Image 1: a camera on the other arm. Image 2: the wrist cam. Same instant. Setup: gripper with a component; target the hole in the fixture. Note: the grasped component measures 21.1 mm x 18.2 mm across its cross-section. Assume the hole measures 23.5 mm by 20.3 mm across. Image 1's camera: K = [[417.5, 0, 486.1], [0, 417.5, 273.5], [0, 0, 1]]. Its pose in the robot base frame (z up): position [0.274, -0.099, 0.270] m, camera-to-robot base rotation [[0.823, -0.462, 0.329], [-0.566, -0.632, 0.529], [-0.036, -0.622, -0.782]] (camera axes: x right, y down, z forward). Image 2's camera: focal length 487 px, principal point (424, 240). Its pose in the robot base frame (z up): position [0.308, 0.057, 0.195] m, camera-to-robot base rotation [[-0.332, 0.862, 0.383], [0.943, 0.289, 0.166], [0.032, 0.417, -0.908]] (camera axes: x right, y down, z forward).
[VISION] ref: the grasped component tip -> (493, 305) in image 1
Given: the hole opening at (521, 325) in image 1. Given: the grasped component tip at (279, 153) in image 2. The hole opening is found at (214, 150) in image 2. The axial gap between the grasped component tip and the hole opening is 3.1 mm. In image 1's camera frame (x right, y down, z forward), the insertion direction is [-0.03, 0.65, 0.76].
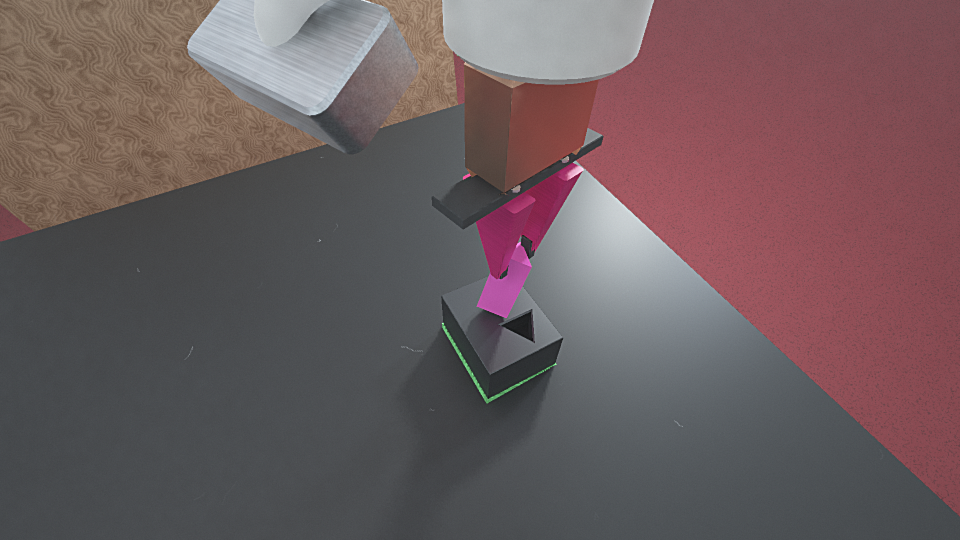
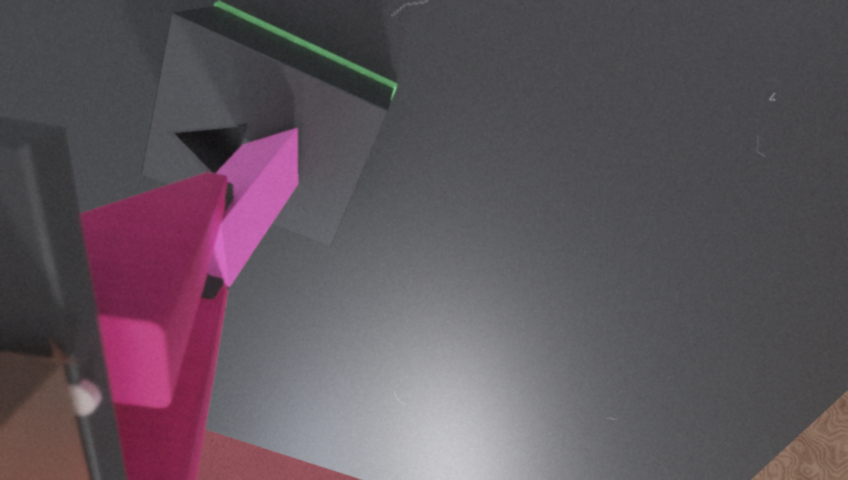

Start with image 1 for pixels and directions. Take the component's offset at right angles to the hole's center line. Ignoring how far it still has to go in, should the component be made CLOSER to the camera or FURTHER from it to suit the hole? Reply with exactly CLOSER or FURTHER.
CLOSER
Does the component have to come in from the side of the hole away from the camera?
Yes
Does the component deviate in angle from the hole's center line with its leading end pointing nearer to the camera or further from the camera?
nearer
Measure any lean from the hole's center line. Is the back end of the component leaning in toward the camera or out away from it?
away
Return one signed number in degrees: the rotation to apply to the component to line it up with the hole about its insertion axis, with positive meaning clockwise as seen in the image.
14
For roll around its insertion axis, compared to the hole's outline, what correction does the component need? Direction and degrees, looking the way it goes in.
Clockwise 14°
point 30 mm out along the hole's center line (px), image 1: (526, 297)
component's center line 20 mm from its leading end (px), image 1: (502, 286)
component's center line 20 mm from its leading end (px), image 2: (252, 186)
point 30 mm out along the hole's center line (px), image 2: (172, 185)
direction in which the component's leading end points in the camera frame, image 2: [0.16, -0.62, 0.77]
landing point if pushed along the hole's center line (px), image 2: (281, 150)
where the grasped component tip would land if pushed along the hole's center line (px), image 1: (493, 308)
